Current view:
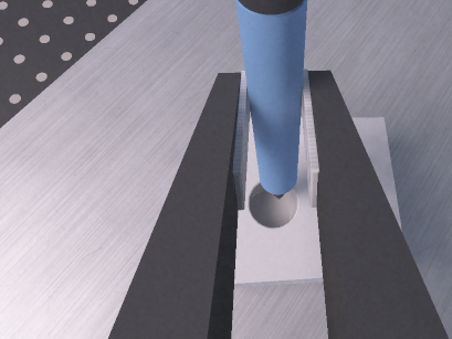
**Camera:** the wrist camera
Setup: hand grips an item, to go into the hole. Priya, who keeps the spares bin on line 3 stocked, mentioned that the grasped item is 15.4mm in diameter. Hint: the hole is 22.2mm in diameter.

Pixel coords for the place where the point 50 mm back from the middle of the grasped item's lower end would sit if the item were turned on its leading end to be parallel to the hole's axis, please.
(295, 167)
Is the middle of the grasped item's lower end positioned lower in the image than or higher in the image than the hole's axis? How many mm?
Higher, 2.1 mm
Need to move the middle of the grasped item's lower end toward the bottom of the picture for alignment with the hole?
Yes
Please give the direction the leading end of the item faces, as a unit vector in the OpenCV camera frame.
[-0.02, 0.53, 0.85]
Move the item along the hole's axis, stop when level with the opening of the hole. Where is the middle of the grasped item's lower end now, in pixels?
(279, 197)
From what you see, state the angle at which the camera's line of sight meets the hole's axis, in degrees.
13 degrees
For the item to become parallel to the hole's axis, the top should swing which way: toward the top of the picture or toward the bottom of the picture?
Down
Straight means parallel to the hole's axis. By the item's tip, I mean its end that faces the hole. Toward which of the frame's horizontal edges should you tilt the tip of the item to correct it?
Toward the top edge
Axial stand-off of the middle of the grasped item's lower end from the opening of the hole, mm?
Hard to tell when looking along the axis: about 0 to 6 mm. A side view would settle it.
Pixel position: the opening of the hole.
(273, 202)
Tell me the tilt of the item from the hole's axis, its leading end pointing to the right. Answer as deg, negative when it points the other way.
+8
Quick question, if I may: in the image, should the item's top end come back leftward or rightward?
It should come back 8° rightward.
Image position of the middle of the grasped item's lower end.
(279, 197)
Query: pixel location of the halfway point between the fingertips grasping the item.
(275, 86)
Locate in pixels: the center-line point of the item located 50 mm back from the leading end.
(277, 153)
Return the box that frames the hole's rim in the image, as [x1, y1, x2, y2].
[249, 178, 297, 227]
